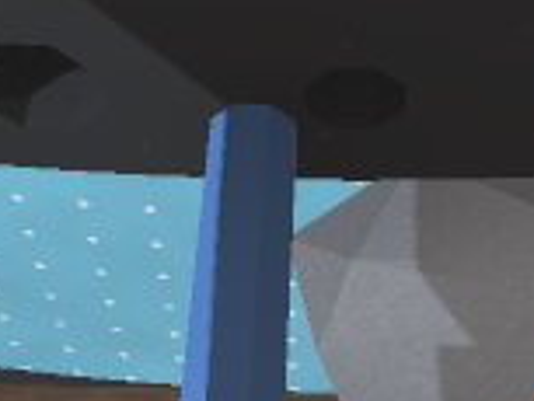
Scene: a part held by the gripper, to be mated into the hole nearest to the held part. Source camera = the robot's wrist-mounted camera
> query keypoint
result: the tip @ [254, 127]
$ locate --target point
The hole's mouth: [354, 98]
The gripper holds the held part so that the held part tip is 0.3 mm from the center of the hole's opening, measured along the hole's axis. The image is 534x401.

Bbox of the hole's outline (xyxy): [304, 67, 404, 128]
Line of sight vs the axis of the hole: 50.9°
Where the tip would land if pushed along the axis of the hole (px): [254, 125]

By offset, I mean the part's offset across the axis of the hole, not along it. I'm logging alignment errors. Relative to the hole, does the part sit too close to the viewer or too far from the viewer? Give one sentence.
It sits too far from the viewer.

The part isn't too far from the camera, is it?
Yes, it is.

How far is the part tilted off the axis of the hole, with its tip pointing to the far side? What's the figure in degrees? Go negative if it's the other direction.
+1.7
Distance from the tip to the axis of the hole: 12 mm
